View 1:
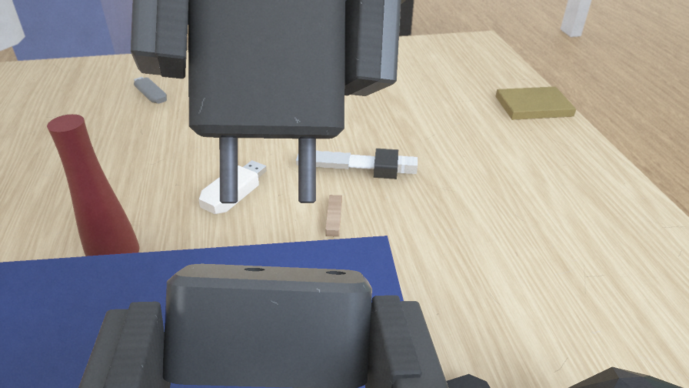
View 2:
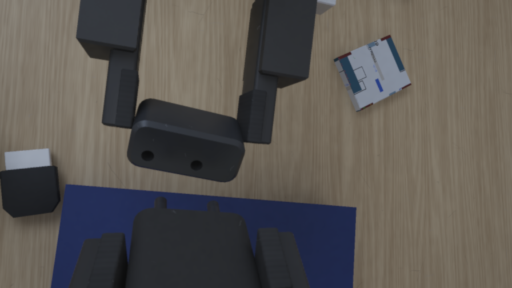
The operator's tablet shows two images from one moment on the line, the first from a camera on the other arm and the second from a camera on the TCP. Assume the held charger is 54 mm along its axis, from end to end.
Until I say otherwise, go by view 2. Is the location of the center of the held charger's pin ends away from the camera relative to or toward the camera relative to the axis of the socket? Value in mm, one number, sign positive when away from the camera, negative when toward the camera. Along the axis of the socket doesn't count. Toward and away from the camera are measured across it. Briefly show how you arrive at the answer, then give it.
View 2: tip at x=187, y=202, socket at x=172, y=160
View 1: tip at x=268, y=203, socket at x=295, y=271
Let g be the gap along the axis, d the offset away from view 2's camera, and s the offset to the right in view 2
s ≈ 6.3 mm
In view 2 it looks 14.9 mm out along the axis: 0.54 g + 0.84 d - 0.03 s = 14.9
In view 1 it looks 16.3 mm out along the axis: 0.99 g + 0.17 d - 0.03 s = 16.3
Solving: g = 15.3 mm, d = 8.2 mm
So: 8.2
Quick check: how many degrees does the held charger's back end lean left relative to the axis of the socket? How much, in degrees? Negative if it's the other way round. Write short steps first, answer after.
Tip at x=187, y=202
30 mm back along its center line: x=190, y=263
If it were straight, that would be at x=185, y=264
The difference has a component of 5.1 px right
At about 3.35 px/mm, that's 5.1 / 3.35 = 1.5 mm
Its back end leans asin(1.5 / 30) = 3° that way, so its tip points left
So: -3
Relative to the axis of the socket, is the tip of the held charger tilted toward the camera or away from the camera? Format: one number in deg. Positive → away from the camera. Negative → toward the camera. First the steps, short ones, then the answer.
If it were straight, the held charger would be seen about 38° from end-on
It's seen about 37° from end-on
Its back end leans 38 - 37 = 1° toward the camera, so its tip points away from the camera
So: 1
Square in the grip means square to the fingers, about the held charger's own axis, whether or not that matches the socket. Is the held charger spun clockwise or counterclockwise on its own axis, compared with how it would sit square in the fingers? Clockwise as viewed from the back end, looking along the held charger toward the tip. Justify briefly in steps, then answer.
Across its tip, its midline runs from x=154, y=200 to x=218, y=204
Square in the fingers, that would run from x=154, y=204 to x=218, y=200
So it's rolled about 9° clockwise
So: Clockwise
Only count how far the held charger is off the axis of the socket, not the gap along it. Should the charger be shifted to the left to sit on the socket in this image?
Yes
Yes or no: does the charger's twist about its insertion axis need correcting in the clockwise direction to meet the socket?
Yes
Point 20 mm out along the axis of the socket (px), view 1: x=299, y=185
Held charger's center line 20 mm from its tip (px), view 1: x=268, y=121
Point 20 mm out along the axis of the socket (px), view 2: x=169, y=191
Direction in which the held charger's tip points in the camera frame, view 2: [-0.19, -0.49, 0.85]
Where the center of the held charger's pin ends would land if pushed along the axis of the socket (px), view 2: x=187, y=178
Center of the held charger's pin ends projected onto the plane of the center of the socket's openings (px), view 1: x=265, y=265
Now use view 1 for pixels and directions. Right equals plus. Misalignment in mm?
-7.2 mm
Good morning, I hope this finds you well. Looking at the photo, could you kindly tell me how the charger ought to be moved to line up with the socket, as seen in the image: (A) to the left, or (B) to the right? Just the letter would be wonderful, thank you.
B
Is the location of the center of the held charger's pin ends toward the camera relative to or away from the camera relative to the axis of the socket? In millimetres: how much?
7.3 mm away
